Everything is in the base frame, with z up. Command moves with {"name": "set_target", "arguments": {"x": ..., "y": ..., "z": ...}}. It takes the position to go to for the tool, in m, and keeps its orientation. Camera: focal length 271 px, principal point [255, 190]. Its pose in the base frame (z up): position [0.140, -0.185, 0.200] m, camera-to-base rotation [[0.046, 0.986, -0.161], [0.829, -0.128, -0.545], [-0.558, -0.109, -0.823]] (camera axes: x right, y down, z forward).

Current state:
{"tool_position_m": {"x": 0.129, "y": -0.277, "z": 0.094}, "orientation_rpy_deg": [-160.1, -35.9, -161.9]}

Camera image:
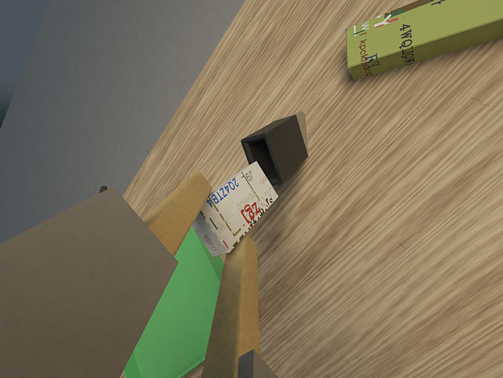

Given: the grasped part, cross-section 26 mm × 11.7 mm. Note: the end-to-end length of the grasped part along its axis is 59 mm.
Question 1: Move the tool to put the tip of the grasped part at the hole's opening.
{"name": "set_target", "arguments": {"x": 0.115, "y": -0.277, "z": 0.092}}
